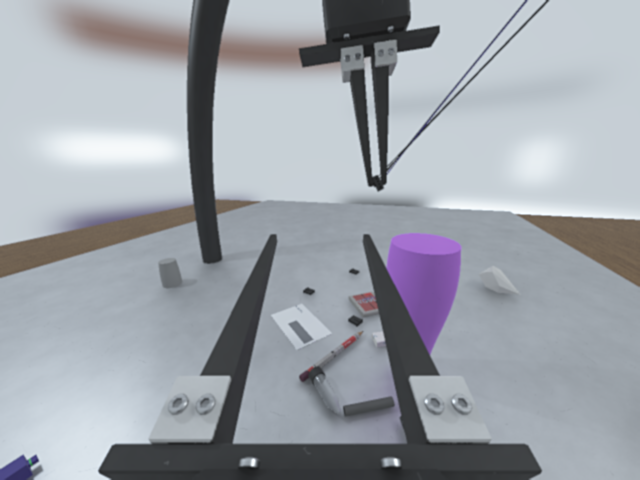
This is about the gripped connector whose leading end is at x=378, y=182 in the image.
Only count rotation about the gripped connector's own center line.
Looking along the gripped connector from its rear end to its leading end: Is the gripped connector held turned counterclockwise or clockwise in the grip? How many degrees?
clockwise, 21°

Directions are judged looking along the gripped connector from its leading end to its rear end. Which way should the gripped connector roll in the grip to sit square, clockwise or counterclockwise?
clockwise
